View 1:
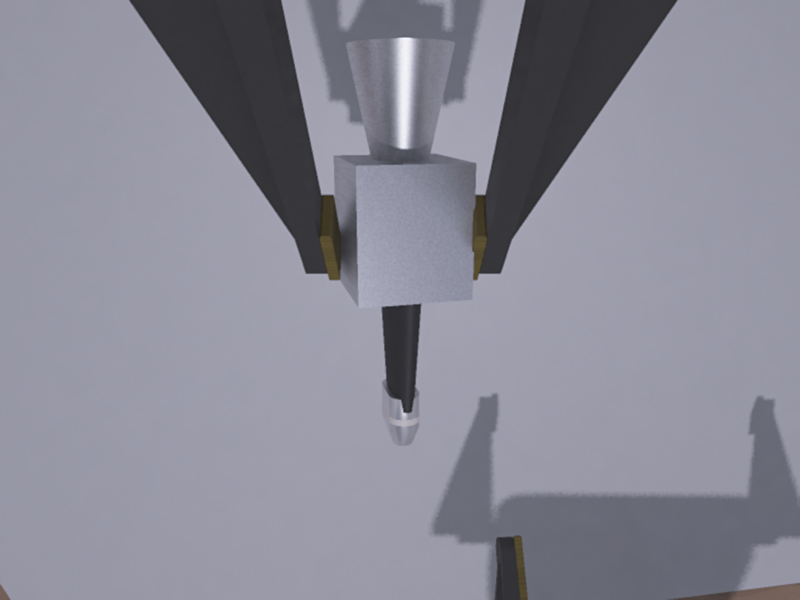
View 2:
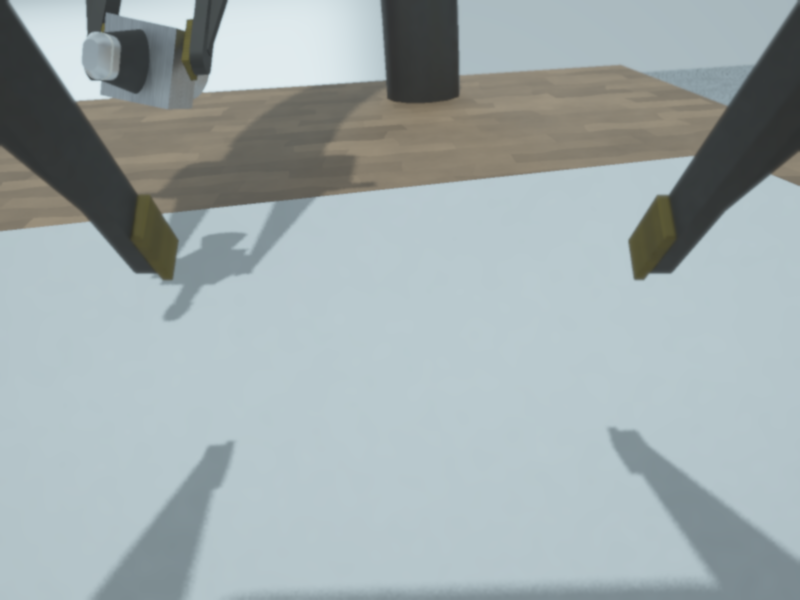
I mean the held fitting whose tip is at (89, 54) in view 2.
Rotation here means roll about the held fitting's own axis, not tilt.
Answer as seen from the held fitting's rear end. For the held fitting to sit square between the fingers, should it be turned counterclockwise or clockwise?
clockwise
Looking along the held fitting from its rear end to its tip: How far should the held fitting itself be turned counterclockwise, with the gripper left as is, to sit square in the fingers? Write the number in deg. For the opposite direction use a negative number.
-14
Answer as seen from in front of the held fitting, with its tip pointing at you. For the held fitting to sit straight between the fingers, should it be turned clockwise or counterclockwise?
counterclockwise
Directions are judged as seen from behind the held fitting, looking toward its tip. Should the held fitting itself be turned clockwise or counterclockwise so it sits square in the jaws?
clockwise
